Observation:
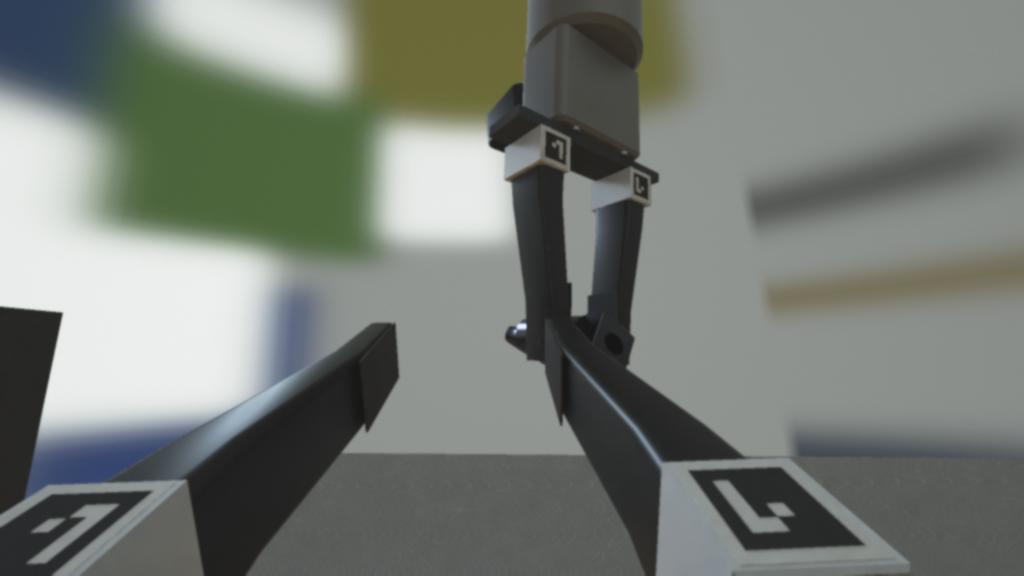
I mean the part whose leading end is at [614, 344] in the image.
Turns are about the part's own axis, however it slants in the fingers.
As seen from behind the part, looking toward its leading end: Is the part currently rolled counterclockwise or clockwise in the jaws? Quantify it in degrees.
Counterclockwise, 25°

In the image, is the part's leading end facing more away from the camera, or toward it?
Toward

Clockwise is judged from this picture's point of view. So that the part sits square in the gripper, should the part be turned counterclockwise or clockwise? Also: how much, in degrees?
Counterclockwise, 25°
